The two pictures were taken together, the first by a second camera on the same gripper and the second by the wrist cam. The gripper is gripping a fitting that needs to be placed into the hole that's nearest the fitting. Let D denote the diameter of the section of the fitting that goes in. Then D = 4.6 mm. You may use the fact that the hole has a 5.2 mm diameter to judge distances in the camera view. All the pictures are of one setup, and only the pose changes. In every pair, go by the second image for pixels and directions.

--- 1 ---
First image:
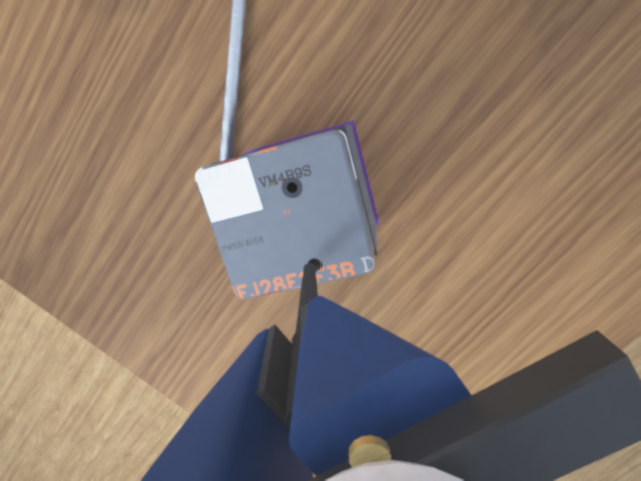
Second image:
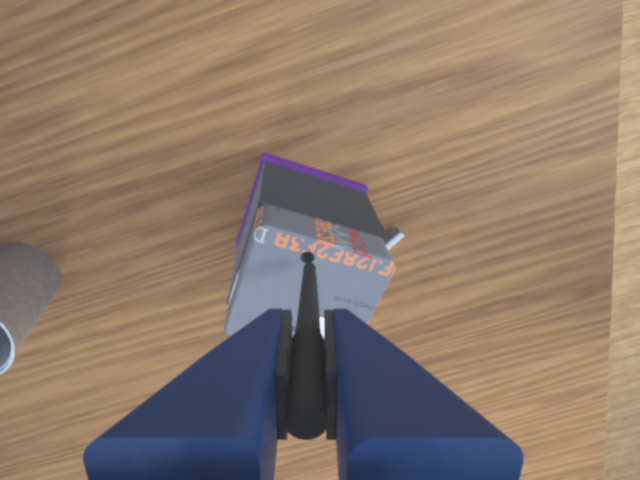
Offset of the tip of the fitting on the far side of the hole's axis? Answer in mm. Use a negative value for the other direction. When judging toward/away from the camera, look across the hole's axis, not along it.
1.1
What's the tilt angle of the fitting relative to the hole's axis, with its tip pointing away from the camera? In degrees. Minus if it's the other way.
8
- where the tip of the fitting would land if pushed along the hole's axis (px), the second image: (308, 260)
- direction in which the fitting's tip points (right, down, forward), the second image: [0.00, -0.33, 0.94]

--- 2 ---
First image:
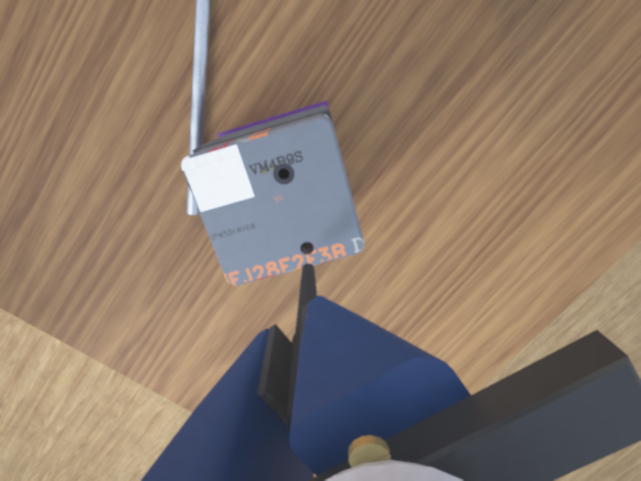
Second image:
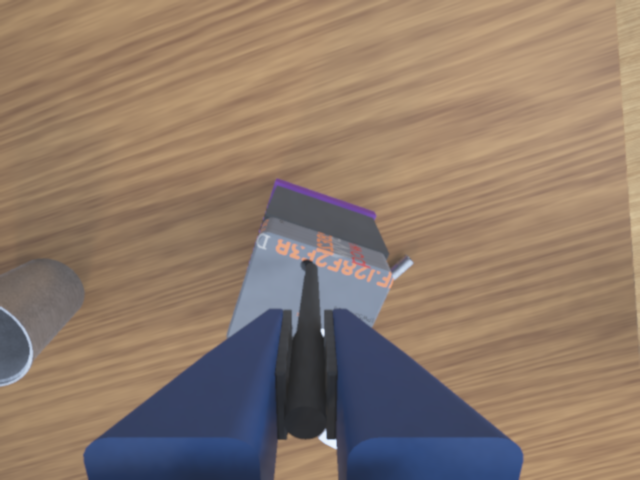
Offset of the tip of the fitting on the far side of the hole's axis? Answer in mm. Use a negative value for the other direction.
-3.4
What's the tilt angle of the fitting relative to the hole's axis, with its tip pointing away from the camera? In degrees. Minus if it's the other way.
0
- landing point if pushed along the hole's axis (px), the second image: (311, 257)
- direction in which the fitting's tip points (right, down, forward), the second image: [0.01, -0.33, 0.94]

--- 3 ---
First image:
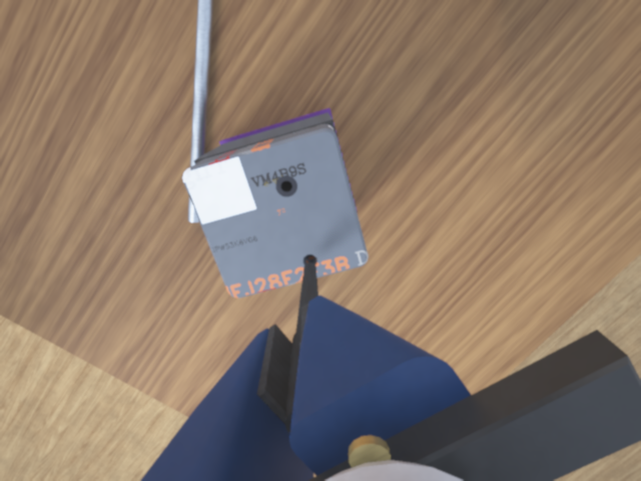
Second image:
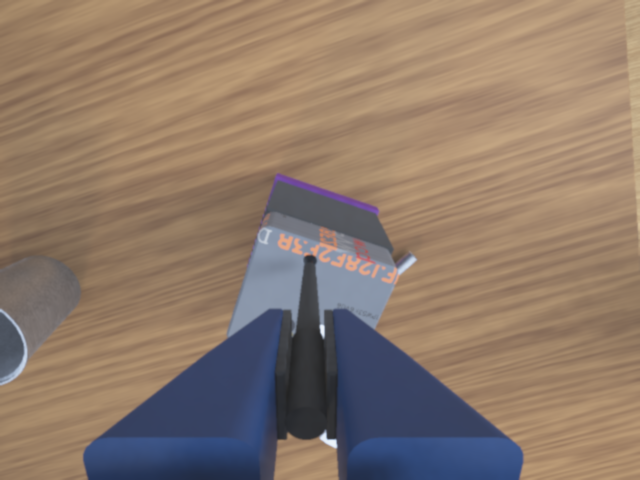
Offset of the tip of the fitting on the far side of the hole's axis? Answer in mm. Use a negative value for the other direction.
0.0
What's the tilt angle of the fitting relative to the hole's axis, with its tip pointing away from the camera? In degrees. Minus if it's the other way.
0
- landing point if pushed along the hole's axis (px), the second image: (309, 260)
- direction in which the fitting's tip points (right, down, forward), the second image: [0.00, -0.33, 0.94]

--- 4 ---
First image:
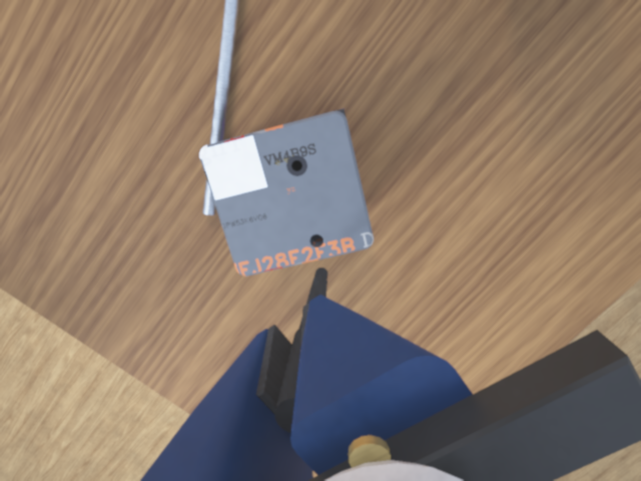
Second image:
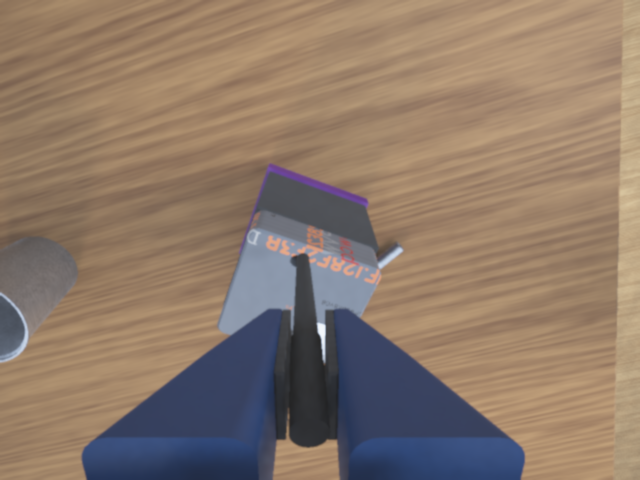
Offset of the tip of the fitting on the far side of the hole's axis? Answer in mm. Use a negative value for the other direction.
-8.2
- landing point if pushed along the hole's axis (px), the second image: (303, 242)
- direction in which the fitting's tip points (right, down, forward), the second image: [-0.04, -0.42, 0.91]

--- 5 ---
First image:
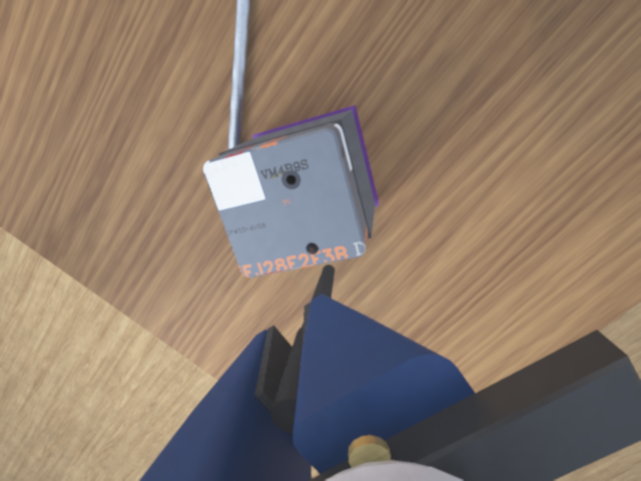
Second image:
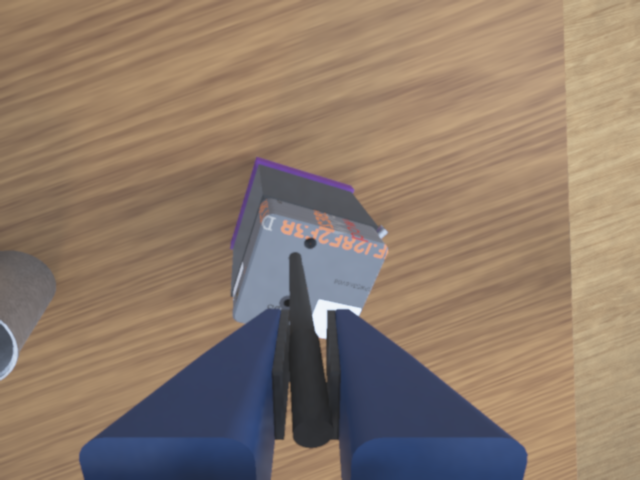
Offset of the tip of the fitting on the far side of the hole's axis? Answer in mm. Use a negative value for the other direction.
-6.7
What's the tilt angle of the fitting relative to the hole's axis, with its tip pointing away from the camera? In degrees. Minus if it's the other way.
0
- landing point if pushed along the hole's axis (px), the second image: (289, 233)
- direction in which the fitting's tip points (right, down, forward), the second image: [-0.09, -0.43, 0.90]

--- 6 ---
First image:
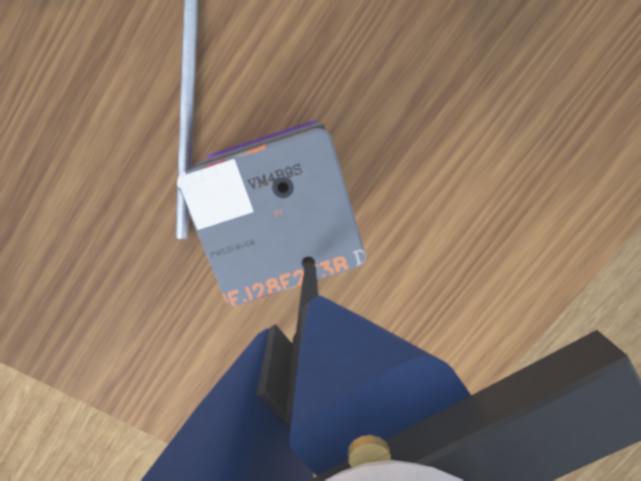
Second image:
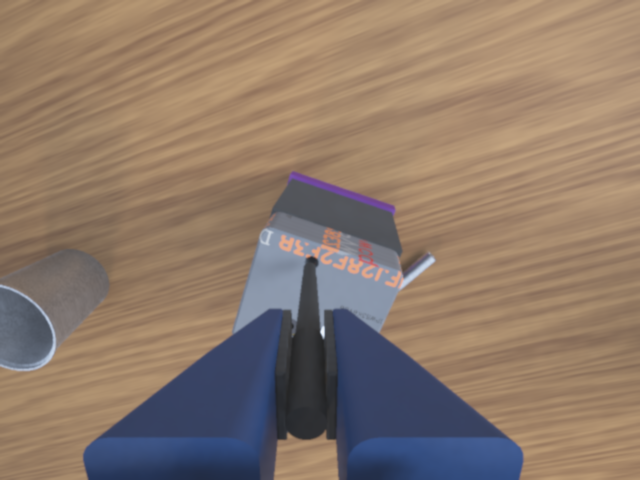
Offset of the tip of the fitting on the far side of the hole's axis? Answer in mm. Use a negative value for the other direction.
-0.2
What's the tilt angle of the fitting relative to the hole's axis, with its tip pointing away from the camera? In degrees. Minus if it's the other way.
2
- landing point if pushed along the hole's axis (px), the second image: (311, 262)
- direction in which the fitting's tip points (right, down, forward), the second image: [0.00, -0.33, 0.94]
